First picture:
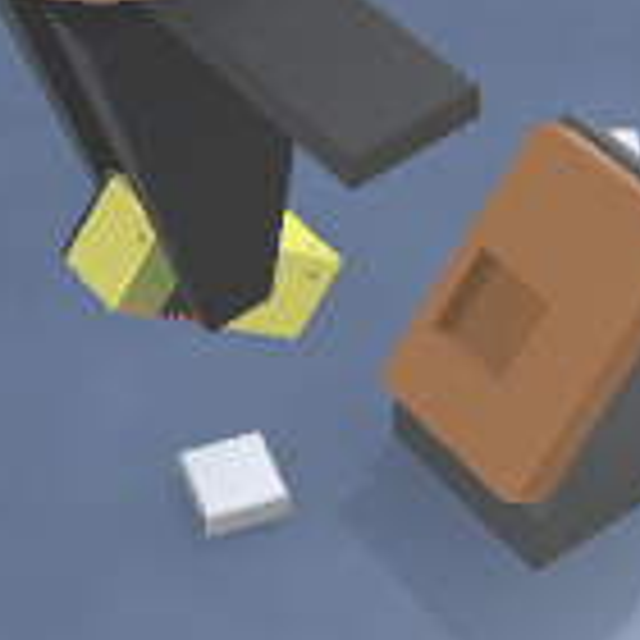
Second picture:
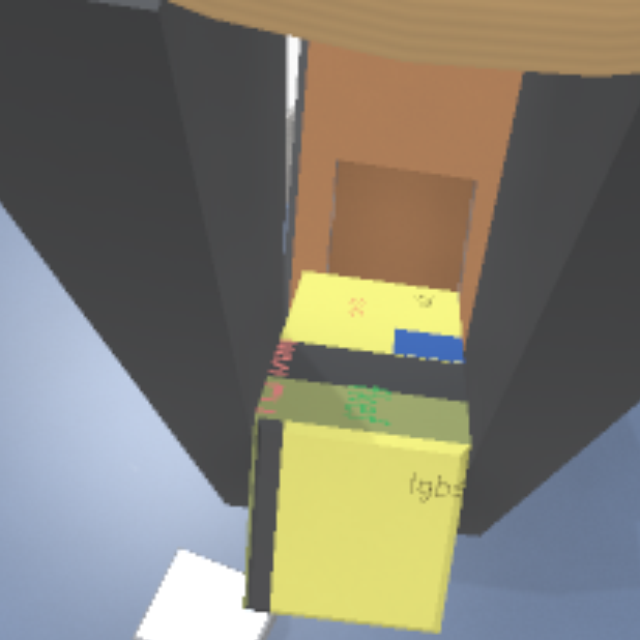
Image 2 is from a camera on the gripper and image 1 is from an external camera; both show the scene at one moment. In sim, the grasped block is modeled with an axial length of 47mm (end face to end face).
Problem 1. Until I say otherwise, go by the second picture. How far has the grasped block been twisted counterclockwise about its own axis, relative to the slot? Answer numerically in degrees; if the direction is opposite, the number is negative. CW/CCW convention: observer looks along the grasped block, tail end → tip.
0

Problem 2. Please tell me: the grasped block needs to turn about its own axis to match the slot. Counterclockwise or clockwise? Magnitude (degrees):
0 degrees

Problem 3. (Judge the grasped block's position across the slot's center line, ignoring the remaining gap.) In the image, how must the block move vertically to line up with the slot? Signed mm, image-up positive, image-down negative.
-1 mm

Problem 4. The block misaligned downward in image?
No

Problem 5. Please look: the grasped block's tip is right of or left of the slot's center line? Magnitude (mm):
2 mm left

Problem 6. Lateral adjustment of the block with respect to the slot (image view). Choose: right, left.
Right
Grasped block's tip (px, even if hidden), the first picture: (294, 274)
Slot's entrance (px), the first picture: (488, 317)
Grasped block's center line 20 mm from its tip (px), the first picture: (220, 260)
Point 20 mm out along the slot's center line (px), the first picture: (431, 306)
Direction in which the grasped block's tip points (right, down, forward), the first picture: [0.60, 0.17, 0.78]
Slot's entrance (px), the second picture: (398, 244)
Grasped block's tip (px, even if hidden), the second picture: (372, 357)
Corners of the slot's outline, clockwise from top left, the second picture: (336, 159), (477, 180), (456, 323), (323, 305)
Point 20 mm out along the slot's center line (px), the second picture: (395, 276)
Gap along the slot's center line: 61 mm
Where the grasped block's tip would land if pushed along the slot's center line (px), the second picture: (386, 238)
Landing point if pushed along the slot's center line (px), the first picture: (484, 309)
